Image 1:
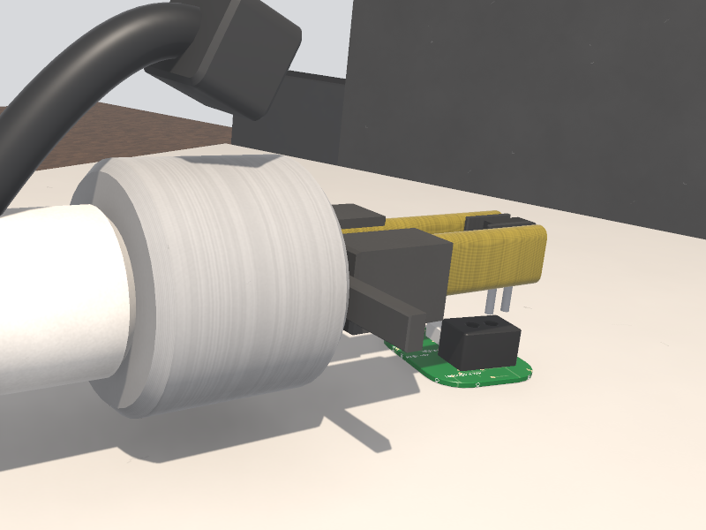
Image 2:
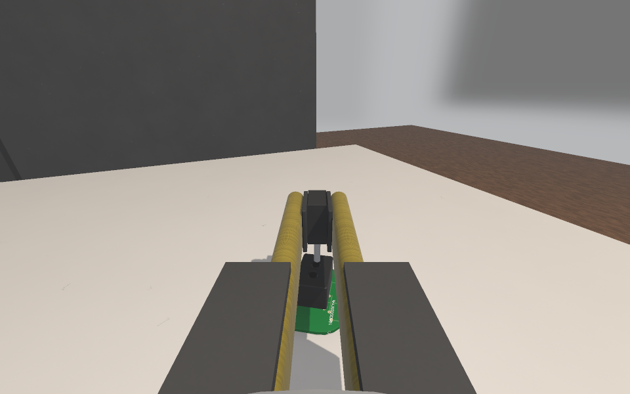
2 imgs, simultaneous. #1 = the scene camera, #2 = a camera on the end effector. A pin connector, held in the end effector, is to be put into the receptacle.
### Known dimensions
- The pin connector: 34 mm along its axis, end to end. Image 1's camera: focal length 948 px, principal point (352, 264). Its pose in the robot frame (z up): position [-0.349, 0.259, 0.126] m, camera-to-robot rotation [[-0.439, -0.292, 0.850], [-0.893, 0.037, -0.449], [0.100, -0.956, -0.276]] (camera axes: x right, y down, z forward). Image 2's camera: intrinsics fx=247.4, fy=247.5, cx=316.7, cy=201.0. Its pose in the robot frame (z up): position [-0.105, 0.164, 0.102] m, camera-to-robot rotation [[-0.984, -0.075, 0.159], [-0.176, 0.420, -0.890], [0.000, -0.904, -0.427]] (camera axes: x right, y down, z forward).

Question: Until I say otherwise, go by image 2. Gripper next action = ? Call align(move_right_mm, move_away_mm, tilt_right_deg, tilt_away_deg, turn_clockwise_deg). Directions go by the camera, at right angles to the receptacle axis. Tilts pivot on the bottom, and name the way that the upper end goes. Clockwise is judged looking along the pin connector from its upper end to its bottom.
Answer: align(-1.4, -5.3, 0, 0, 10)
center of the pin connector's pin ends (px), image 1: (496, 311)
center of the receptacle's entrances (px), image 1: (481, 324)
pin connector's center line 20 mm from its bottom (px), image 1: (504, 258)
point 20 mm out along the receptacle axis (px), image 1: (489, 271)
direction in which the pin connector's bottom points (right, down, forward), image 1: [-0.10, 0.96, 0.28]
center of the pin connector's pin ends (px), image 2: (317, 255)
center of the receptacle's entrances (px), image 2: (314, 268)
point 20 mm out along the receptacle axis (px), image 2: (314, 236)
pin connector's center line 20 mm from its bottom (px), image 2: (317, 222)
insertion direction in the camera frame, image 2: [0.00, 0.90, 0.43]
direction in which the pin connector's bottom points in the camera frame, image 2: [0.00, 0.90, 0.43]
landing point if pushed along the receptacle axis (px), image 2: (317, 262)
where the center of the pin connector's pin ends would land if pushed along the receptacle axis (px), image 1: (495, 323)
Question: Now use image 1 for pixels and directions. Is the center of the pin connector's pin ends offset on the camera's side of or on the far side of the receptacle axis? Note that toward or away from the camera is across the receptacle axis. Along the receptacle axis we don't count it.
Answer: far side
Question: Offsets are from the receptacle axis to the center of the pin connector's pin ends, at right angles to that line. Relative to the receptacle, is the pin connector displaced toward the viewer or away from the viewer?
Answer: Away from the viewer
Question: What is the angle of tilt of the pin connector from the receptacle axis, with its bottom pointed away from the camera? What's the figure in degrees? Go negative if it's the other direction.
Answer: 0.0
